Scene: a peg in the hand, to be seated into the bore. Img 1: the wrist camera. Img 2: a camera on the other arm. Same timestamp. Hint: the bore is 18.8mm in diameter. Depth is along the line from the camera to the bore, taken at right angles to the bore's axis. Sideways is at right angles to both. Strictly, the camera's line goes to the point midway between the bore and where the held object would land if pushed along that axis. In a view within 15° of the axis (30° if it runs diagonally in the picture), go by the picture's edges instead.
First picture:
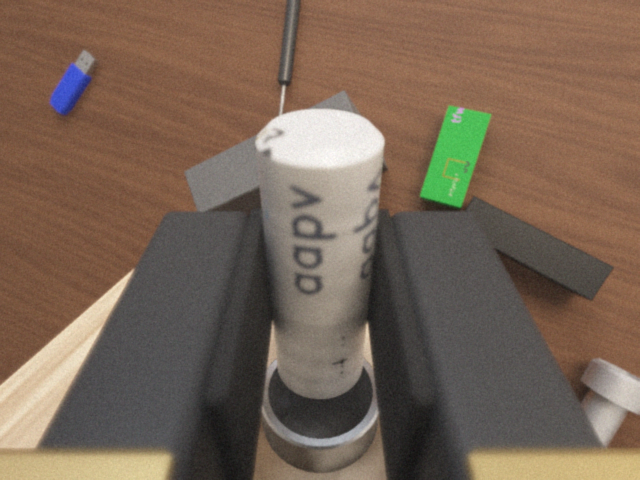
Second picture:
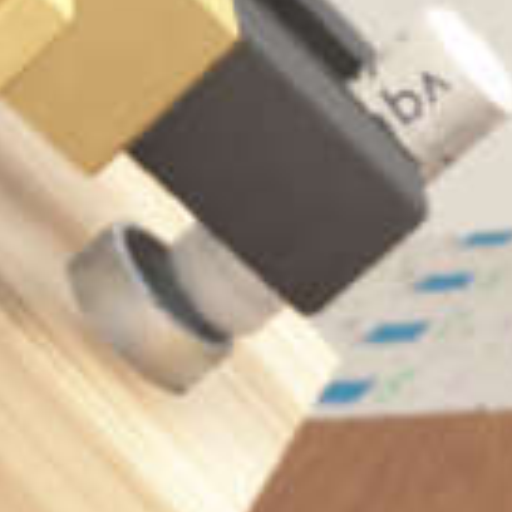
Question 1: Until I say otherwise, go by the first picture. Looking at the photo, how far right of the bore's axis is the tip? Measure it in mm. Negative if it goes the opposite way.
-0.1
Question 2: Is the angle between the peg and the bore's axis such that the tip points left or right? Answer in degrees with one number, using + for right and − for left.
0
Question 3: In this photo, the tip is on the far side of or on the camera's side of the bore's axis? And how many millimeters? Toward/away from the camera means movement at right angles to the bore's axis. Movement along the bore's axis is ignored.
Far side, 3.7 mm
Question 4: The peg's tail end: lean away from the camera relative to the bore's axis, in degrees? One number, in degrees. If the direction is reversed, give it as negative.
1
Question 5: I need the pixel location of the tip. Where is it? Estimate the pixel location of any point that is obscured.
(319, 365)
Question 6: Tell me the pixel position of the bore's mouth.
(320, 387)
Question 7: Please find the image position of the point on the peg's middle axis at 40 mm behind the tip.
(319, 168)
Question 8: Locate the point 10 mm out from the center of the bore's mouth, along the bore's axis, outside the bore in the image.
(320, 352)
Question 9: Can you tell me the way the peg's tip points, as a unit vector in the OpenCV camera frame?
[0.00, 0.81, 0.59]
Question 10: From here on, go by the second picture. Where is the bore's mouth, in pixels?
(176, 284)
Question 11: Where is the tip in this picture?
(204, 295)
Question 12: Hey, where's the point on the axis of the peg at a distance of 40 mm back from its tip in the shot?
(445, 83)
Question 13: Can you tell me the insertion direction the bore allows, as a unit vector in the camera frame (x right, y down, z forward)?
[-0.74, 0.59, 0.33]
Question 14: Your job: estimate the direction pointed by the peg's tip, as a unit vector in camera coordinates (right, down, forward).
[-0.74, 0.59, 0.32]
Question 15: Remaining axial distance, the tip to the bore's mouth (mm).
1.4 mm
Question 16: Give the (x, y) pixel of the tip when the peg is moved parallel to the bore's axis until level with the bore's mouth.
(196, 302)
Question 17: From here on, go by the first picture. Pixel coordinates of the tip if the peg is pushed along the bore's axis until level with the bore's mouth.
(319, 370)
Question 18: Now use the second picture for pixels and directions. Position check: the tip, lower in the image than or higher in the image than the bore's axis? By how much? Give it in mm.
Lower, 3.3 mm
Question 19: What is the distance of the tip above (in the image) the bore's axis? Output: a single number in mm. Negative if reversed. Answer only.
-3.3
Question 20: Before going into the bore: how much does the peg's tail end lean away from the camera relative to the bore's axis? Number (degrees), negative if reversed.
0
